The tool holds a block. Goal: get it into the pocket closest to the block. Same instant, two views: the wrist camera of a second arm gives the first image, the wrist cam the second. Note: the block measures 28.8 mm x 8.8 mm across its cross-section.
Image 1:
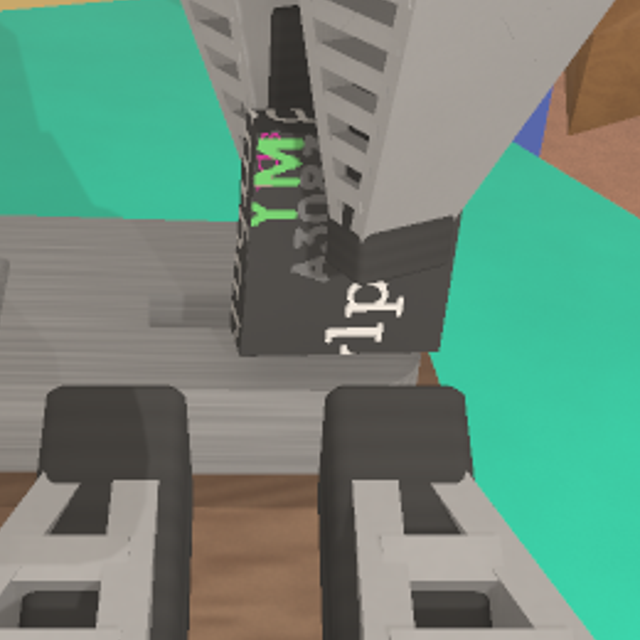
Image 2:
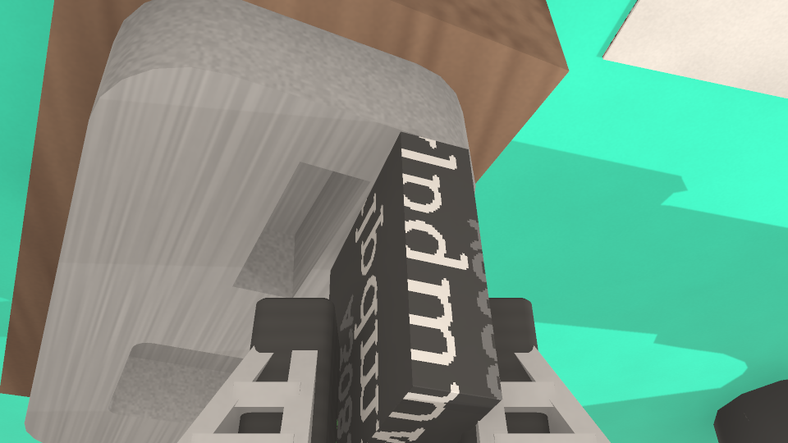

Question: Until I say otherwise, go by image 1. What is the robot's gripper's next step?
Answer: Tilt the block's rear end 2.3° to the near side, pivoting on its leading end. Turn it 5.5° clockwise, as seen from its rear end. Shift the block 12.8 mm left and 7.7 mm to the far side. Then guide it straight in.
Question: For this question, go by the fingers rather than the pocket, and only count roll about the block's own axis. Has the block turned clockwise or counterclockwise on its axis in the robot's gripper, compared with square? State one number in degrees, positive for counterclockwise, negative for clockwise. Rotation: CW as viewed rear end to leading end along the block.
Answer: -20.5
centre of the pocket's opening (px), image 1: (248, 311)
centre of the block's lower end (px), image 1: (333, 338)
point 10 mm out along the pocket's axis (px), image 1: (252, 252)
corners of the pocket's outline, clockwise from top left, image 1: (148, 292), (341, 297), (350, 330), (148, 326)
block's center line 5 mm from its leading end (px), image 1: (337, 307)
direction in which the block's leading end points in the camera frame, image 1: [-0.08, 0.90, 0.44]
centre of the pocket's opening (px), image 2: (295, 238)
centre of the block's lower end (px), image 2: (392, 215)
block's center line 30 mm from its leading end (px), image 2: (399, 428)
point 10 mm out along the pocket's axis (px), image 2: (293, 298)
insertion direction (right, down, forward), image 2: [-0.06, -0.77, 0.63]
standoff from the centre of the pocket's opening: 1.6 mm
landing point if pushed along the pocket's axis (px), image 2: (392, 206)
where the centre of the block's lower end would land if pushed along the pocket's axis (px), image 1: (332, 348)
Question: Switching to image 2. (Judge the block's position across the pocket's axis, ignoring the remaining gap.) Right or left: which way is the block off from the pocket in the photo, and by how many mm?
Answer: Right, 13.3 mm
